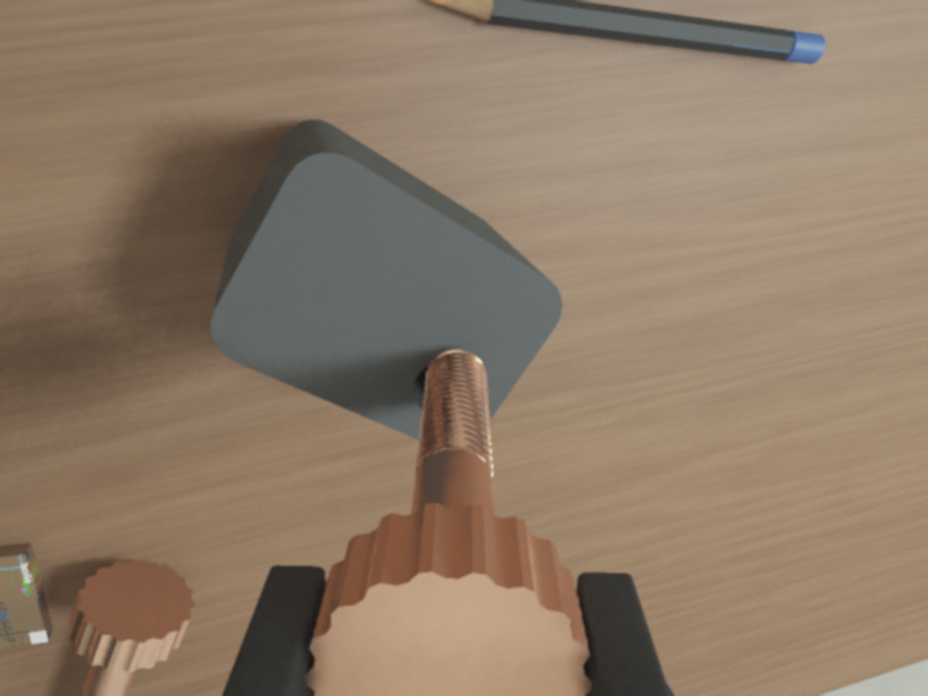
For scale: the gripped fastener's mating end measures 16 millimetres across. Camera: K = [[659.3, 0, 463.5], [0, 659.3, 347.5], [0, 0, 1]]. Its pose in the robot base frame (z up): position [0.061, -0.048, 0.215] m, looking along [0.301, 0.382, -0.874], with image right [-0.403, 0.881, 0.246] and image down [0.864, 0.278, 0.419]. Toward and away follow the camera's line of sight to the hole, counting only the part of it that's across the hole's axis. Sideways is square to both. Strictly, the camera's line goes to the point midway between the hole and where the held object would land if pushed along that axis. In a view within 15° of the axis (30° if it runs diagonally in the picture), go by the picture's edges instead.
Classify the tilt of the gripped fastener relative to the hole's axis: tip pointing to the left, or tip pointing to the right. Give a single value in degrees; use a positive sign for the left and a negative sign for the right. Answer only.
-12.5
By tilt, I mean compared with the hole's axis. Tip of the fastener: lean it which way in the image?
Left
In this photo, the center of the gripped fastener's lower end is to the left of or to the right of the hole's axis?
Right
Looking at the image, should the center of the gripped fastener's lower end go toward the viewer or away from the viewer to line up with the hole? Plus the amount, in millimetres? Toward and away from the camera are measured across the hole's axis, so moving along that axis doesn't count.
3.0 mm away
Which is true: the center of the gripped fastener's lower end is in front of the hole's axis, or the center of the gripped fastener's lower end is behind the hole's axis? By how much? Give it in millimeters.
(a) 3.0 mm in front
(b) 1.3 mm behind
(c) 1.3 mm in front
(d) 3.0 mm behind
a
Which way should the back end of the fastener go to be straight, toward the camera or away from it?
Away from the camera, by 7.4°.
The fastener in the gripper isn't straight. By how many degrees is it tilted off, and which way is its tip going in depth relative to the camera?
7.4°, tip away from the camera
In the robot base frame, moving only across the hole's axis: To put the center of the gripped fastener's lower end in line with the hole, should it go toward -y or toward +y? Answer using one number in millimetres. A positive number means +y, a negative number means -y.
-1.0
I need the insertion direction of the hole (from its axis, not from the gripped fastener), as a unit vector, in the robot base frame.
[0.00, 0.00, -1.00]
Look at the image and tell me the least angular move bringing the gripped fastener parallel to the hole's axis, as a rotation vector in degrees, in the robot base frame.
[-14, -4, 0]
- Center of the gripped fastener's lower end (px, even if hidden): (456, 375)
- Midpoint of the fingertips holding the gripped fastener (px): (450, 602)
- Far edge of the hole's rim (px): (455, 411)
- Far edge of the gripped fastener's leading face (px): (466, 397)
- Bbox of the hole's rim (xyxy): [412, 360, 473, 415]
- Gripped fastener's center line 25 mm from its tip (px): (455, 423)
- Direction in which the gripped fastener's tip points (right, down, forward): [0.00, -0.40, 0.92]
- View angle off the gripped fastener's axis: 26.1°
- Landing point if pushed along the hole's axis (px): (454, 371)
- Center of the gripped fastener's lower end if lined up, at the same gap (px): (445, 391)
